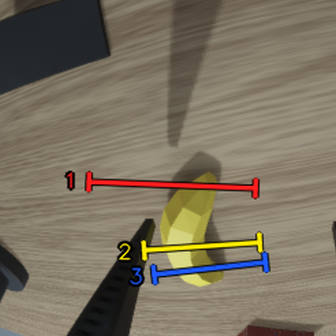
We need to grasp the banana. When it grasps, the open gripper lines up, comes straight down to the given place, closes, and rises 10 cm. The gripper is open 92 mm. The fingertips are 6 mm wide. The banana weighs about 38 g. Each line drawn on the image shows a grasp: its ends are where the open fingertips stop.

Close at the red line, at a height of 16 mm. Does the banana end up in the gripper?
No.
